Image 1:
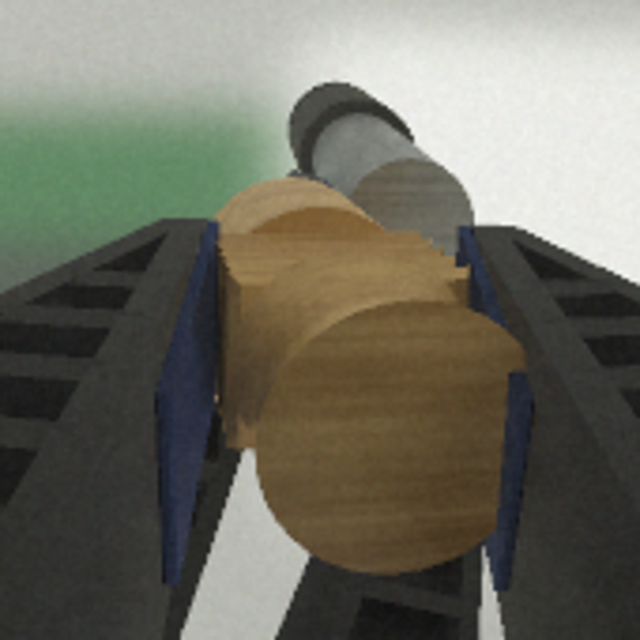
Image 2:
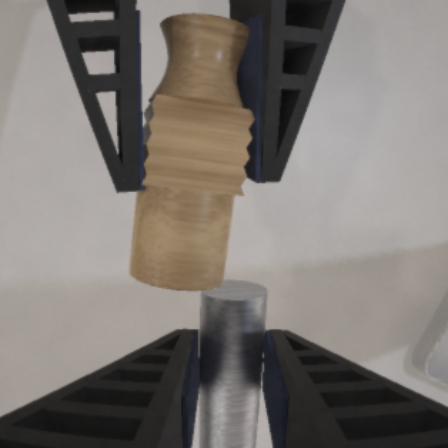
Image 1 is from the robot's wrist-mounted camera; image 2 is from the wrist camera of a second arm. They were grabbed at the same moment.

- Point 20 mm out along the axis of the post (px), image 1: [437, 261]
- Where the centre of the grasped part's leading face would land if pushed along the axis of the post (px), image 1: [285, 256]
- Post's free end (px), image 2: [234, 289]
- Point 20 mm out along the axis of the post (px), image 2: [236, 206]
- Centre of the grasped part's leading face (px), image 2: [175, 277]
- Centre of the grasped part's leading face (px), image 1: [287, 265]
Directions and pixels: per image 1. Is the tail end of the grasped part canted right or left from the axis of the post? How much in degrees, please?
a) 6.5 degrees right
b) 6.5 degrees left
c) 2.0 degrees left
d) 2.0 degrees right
a
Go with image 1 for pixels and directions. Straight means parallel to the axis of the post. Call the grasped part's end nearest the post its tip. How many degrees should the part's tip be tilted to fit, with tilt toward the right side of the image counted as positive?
6.5°
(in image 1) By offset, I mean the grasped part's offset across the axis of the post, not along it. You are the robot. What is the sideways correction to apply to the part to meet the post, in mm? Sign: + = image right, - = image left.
+15.1 mm
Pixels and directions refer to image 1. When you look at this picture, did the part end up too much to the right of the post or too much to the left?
left
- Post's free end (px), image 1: [409, 225]
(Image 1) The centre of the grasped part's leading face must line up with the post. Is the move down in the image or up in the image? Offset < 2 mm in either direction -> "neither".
Up
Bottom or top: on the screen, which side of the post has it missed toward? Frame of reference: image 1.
bottom
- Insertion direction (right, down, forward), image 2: [-0.02, 0.98, 0.22]
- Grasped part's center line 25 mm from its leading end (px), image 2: [189, 163]
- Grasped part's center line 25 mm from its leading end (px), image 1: [326, 325]
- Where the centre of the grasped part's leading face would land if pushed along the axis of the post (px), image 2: [176, 298]
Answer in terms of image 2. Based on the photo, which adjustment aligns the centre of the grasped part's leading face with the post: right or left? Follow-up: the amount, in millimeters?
13.5 mm right
